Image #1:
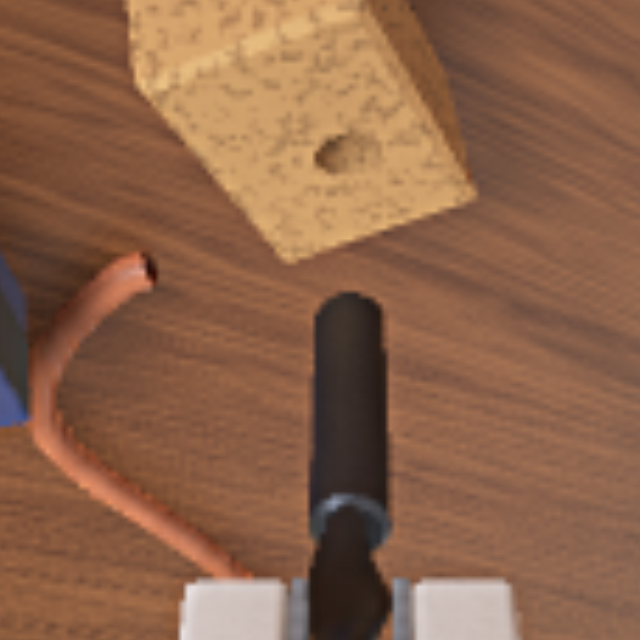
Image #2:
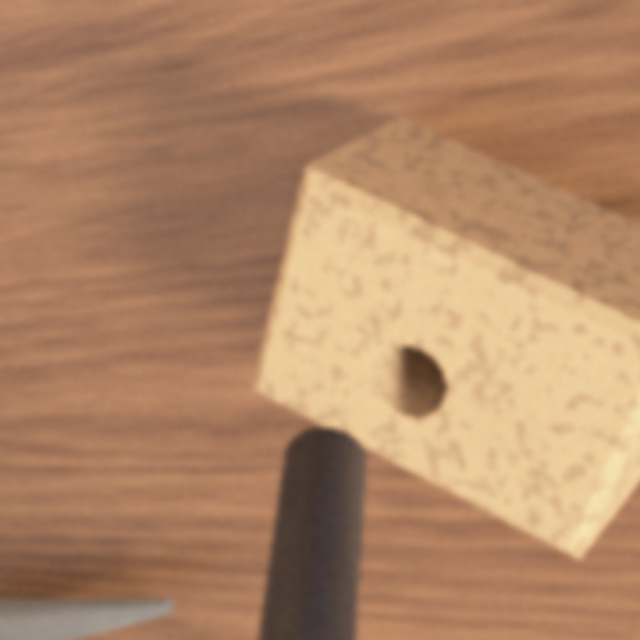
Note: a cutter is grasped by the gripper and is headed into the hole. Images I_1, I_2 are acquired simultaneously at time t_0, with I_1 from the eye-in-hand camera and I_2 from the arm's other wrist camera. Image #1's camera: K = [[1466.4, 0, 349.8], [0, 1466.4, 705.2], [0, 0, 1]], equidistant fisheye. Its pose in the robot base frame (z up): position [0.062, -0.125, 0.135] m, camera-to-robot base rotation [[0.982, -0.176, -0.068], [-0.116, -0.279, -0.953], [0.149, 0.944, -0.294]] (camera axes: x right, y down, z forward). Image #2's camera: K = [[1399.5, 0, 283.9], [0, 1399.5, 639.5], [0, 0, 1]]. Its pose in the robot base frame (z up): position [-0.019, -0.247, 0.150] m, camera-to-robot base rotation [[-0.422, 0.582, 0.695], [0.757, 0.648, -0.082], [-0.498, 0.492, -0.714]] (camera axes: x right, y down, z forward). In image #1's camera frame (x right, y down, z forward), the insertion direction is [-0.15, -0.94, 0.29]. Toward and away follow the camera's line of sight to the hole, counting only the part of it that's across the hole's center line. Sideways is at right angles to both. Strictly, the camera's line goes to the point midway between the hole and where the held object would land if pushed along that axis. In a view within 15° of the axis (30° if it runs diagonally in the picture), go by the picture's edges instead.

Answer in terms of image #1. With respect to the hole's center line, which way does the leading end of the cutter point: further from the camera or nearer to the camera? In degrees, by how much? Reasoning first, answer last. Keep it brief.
If it were straight, the cutter would be seen about 58° from end-on
It's seen about 33° from end-on
Its back end leans 58 - 33 = 25° nearer to the camera, so its leading end points further from the camera
Answer: further, 25°

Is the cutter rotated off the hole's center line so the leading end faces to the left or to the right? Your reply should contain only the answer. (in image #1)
right

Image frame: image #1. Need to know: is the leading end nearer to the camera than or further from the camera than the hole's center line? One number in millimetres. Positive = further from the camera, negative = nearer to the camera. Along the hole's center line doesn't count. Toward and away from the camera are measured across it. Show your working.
Image #1: leading end at [349, 318], hole at [348, 154]
Image #2: leading end at [325, 456], hole at [412, 382]
Let g be the gap along the axis, d the offset away from image #1's camera, and s the offset to the right in image #1
s ≈ -3.4 mm
In image #1 it looks 18.1 mm out along the axis: 0.78 g + 0.62 d + 0.01 s = 18.1
In image #2 it looks 0.2 mm across the axis (down is positive): -0.97 d + 0.22 s = 0.2
Solving: g = 24.0 mm, d = -1.0 mm
Answer: -1.0
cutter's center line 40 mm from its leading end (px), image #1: [349, 556]
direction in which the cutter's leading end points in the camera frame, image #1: [0.00, -0.74, 0.67]
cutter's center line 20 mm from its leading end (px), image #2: [311, 597]
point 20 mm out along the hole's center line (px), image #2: [321, 457]
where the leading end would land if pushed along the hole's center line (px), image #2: [434, 365]
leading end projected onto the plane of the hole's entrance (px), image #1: [320, 154]
